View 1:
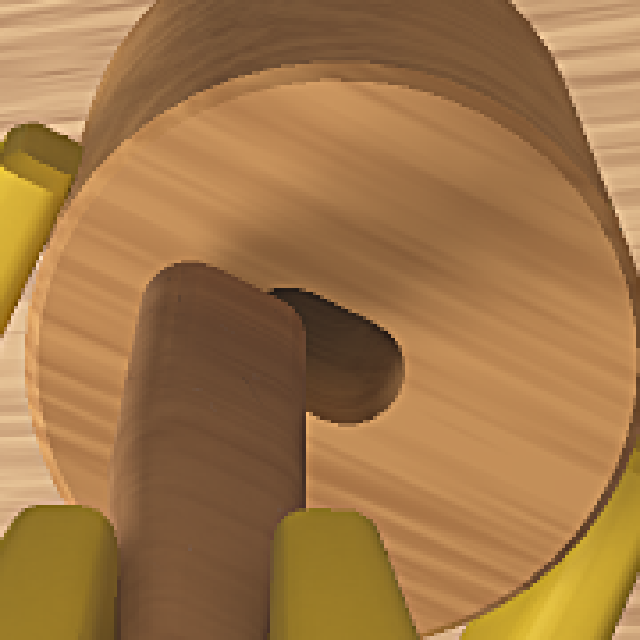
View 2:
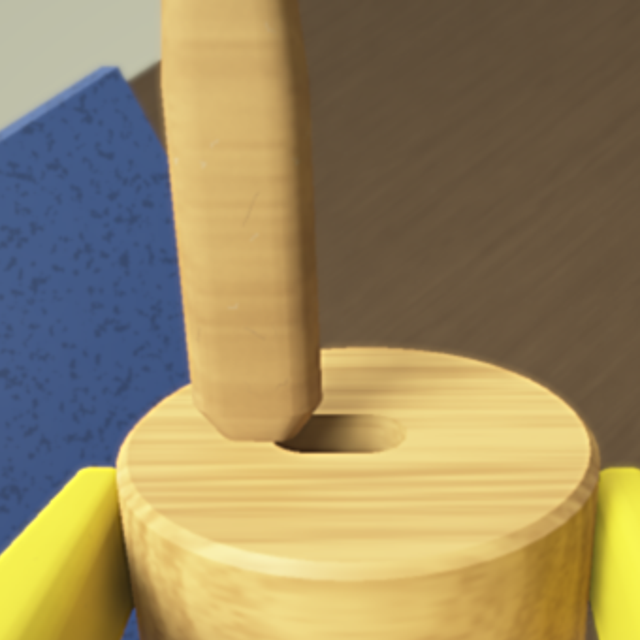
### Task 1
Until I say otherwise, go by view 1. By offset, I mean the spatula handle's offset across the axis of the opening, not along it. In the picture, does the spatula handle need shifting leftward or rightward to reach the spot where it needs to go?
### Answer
It needs shifting rightward.
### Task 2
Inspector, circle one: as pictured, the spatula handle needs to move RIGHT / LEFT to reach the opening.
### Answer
Right
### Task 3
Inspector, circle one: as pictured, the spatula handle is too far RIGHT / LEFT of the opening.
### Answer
Left
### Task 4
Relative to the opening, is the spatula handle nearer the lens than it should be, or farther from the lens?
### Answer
Nearer
